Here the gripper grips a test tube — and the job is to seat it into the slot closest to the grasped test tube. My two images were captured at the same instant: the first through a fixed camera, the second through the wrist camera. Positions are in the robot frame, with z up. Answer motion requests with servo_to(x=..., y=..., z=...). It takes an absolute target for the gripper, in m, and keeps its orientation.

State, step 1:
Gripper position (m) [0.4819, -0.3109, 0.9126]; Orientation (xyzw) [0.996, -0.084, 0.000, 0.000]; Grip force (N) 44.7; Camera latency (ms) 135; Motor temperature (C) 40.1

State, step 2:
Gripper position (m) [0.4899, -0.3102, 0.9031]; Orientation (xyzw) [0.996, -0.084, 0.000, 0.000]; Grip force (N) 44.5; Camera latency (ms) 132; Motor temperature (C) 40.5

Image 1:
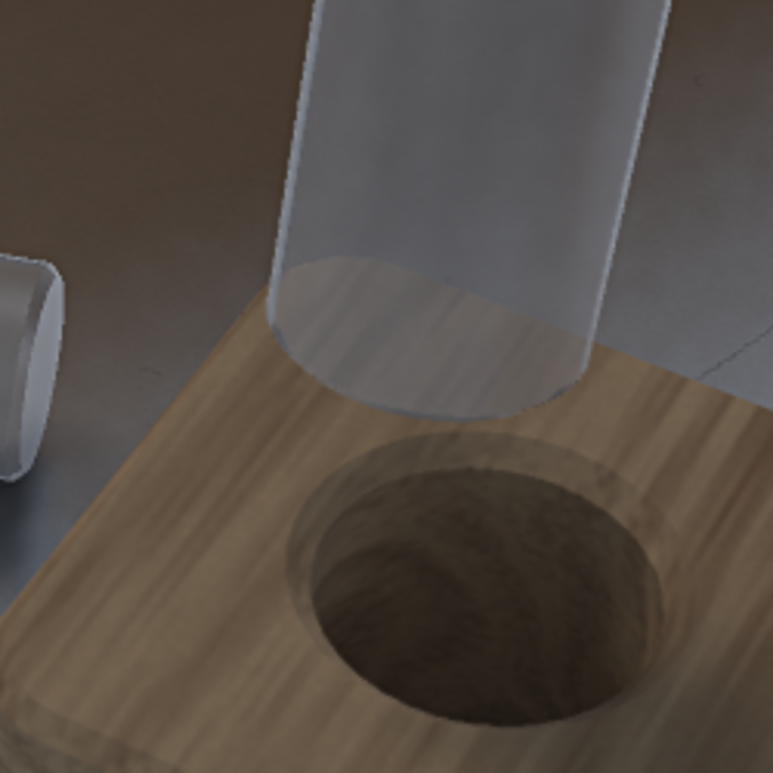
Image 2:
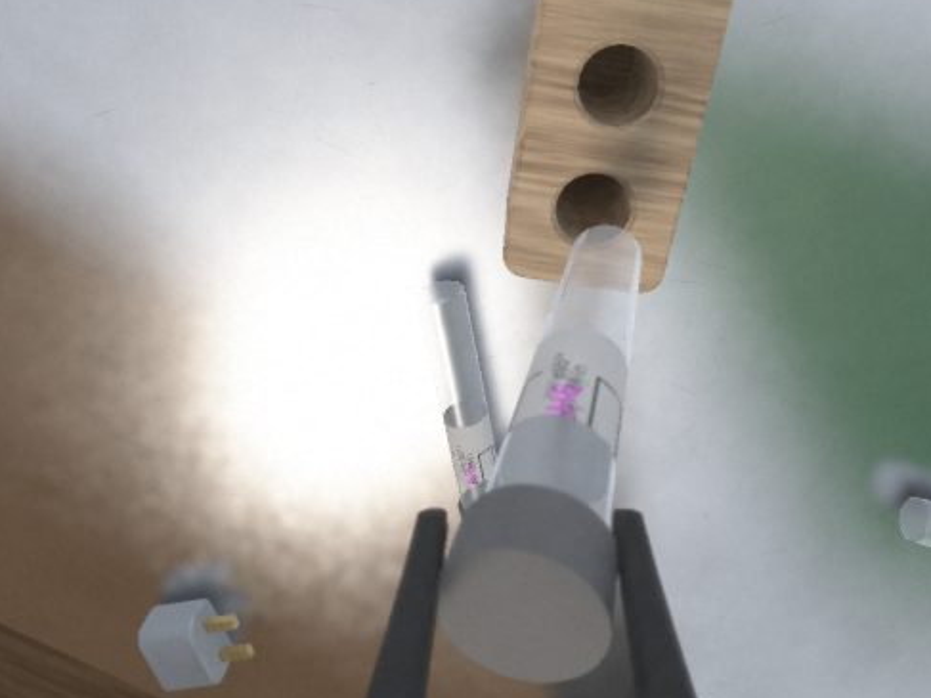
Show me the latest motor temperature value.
40.5 C
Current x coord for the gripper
0.4899 m
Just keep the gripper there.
servo_to(x=0.4899, y=-0.3102, z=0.9031)
